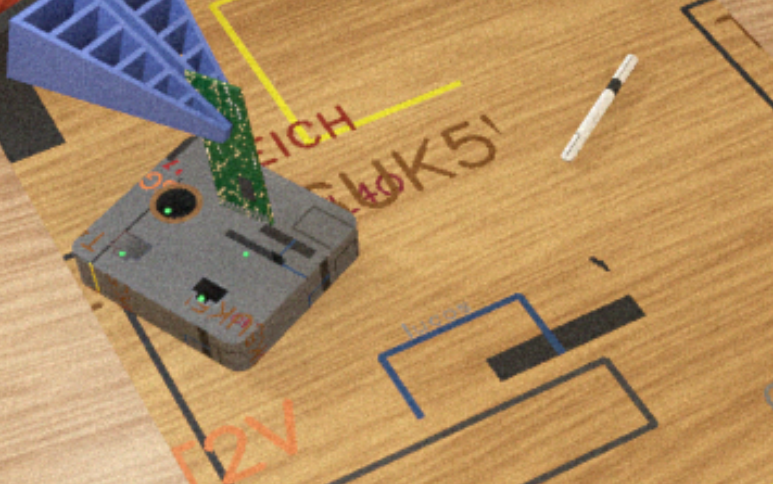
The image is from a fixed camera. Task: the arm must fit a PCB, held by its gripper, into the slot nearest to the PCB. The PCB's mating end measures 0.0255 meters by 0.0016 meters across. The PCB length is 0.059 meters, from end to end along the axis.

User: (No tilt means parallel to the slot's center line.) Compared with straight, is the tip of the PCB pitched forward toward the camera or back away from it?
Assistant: The tip is pitched forward toward the camera.
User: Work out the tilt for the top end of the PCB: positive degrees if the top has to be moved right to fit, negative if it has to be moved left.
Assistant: +3.7°
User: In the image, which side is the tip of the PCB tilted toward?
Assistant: Right
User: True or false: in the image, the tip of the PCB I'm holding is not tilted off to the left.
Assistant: True
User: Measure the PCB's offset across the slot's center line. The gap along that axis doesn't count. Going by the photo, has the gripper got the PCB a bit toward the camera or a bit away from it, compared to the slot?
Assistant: A bit away from the camera, 5 mm.
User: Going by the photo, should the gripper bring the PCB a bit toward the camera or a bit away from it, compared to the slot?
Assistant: A bit toward the camera, 5 mm.
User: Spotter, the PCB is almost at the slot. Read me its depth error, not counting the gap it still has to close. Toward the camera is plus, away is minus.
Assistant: -5 mm
